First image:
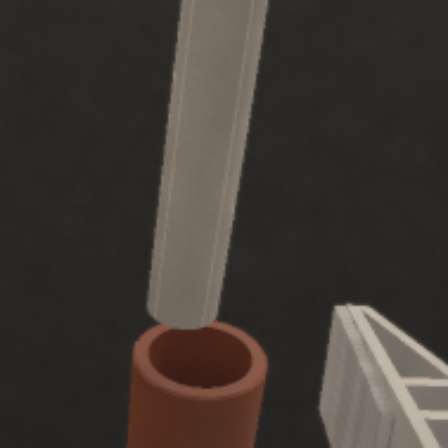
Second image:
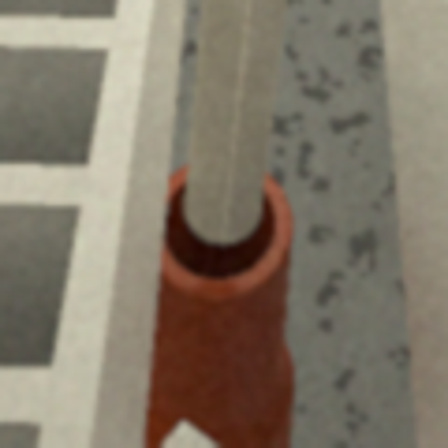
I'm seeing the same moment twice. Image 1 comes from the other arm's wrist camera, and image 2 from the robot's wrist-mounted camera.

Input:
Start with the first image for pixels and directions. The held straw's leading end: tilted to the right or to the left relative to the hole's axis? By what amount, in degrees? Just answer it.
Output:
2 degrees left
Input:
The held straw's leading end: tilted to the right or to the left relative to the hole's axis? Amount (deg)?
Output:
2 degrees left
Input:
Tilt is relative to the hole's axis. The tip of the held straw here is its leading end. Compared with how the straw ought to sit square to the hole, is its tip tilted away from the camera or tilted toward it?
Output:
Away from the camera
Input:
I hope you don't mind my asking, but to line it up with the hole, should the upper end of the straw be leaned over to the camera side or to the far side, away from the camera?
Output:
Far side
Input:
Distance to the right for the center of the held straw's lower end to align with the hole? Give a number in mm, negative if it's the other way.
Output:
3
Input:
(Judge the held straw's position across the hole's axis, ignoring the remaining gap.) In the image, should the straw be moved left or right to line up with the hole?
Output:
Right
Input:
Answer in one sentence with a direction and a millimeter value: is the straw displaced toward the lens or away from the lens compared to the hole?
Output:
It is displaced 4 mm toward the lens.
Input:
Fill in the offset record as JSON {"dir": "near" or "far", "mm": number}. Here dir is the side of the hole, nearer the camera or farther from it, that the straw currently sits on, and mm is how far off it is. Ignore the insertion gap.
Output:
{"dir": "near", "mm": 4}
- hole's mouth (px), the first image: (200, 355)
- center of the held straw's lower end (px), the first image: (182, 308)
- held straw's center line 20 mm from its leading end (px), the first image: (199, 185)
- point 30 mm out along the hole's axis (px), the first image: (220, 178)
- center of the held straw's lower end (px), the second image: (222, 206)
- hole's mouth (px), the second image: (219, 222)
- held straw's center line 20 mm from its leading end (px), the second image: (234, 102)
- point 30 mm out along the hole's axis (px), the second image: (223, 73)
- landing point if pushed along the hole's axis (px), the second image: (221, 257)
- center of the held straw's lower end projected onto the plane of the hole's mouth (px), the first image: (176, 367)
